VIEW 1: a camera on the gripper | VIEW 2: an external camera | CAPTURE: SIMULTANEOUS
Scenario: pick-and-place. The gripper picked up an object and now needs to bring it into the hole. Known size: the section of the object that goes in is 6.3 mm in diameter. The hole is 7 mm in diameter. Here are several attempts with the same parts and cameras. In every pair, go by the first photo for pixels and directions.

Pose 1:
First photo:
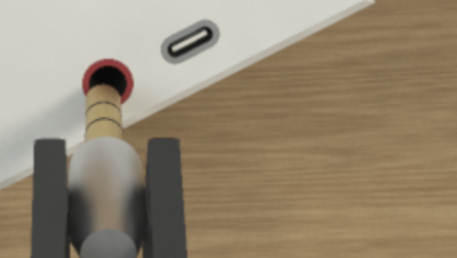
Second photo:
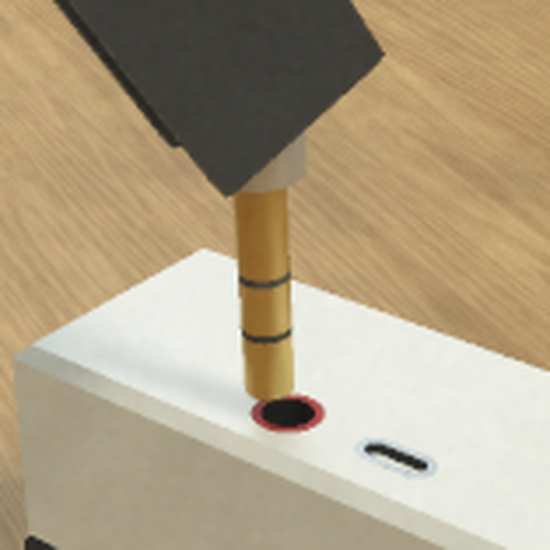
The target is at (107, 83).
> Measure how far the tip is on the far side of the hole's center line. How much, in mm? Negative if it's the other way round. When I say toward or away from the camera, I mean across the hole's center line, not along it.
+2.0
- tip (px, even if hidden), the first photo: (102, 99)
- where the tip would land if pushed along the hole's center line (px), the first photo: (102, 95)
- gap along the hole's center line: 2.9 mm

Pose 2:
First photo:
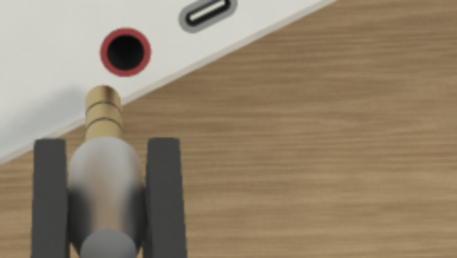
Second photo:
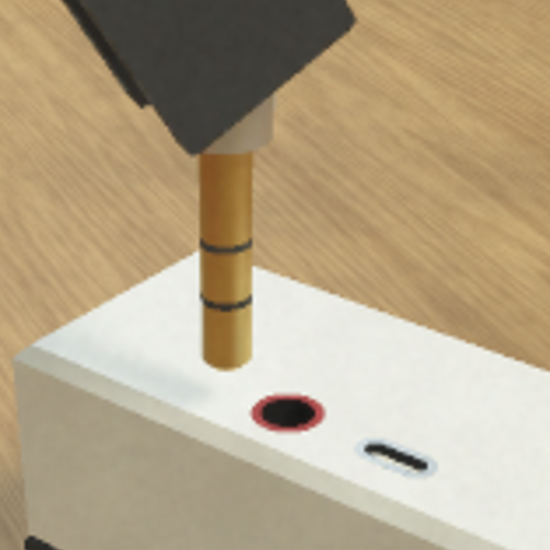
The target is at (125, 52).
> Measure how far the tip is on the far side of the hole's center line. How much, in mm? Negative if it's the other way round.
+6.3
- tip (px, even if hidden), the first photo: (102, 99)
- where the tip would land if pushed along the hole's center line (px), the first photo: (102, 86)
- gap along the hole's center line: 6.7 mm

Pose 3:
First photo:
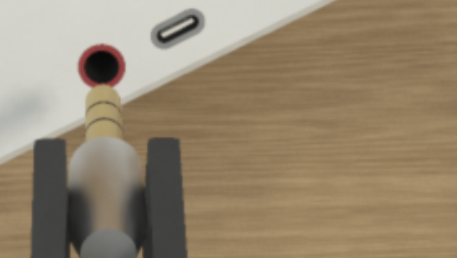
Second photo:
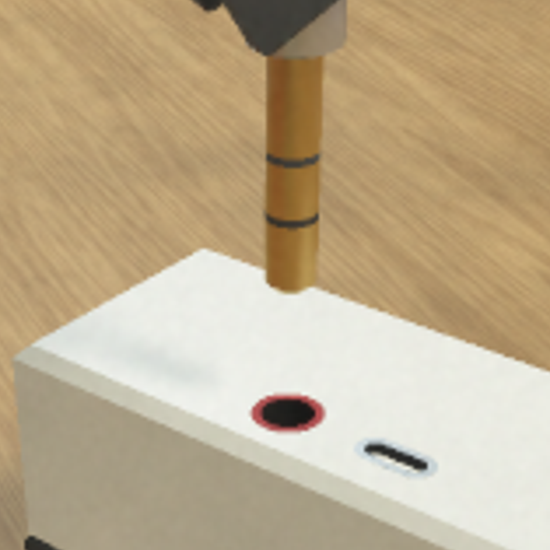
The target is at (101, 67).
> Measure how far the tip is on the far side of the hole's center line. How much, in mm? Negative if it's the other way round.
0.0
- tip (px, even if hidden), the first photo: (102, 99)
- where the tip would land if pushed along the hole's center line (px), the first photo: (101, 67)
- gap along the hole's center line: 18.1 mm

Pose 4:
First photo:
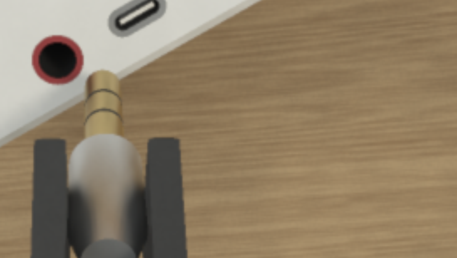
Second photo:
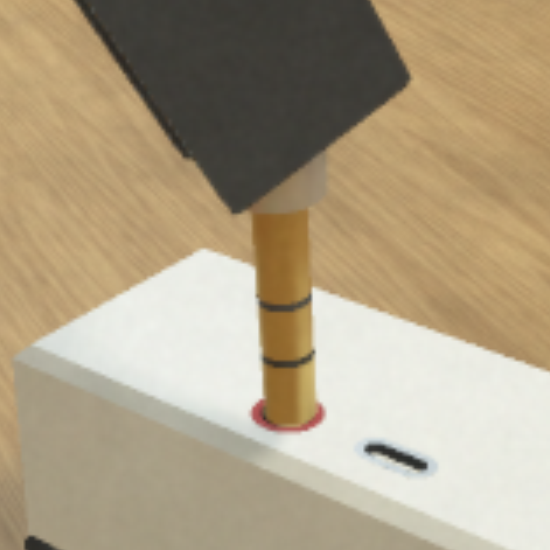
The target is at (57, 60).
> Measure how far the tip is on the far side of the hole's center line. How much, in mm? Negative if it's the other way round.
+2.6
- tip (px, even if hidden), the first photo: (102, 84)
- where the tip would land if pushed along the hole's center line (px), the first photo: (102, 75)
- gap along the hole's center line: 4.7 mm
